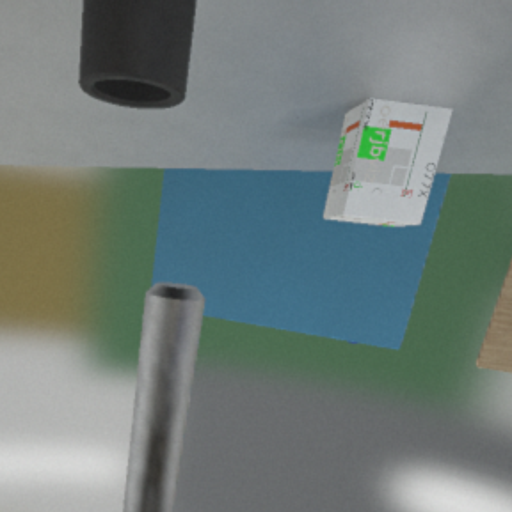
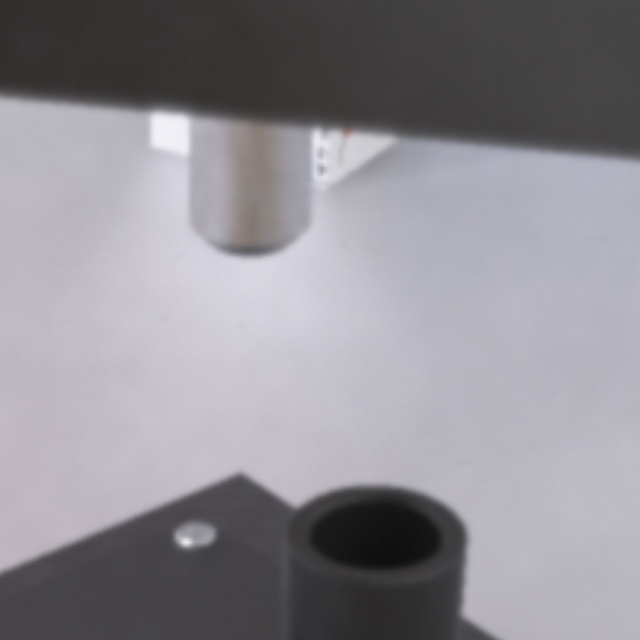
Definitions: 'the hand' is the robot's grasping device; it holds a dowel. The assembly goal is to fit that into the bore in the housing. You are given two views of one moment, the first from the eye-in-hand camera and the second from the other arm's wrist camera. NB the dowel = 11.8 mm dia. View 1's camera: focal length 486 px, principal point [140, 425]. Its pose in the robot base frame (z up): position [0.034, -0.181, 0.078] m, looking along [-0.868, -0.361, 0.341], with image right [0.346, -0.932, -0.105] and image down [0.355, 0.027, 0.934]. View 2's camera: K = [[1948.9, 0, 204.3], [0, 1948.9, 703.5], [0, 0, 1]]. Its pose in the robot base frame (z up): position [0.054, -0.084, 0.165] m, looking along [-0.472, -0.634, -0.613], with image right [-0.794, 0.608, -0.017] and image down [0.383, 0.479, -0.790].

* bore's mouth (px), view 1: [132, 94]
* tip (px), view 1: [176, 285]
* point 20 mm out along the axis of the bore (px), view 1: [122, 212]
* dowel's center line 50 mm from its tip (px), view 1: [148, 504]
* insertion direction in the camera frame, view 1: [0.10, -0.93, -0.34]
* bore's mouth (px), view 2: [376, 530]
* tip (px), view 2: [249, 241]
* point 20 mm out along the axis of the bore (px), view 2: [383, 361]
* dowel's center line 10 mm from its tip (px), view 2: [251, 139]
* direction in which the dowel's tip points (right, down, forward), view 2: [0.00, 0.81, 0.59]
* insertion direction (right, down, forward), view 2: [0.02, 0.79, 0.61]
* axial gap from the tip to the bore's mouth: 32.3 mm
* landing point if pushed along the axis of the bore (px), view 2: [250, 524]
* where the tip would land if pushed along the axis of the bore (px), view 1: [201, 92]
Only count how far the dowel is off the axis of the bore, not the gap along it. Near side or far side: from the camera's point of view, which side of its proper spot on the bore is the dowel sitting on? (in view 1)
Near side
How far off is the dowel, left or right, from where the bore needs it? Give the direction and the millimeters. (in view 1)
12.2 mm right
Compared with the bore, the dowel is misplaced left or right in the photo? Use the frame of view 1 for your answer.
Right
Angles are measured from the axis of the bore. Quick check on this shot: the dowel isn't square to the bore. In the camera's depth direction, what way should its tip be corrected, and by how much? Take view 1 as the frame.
Away from the camera, 2°
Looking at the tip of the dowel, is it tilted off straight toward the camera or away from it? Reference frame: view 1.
Toward
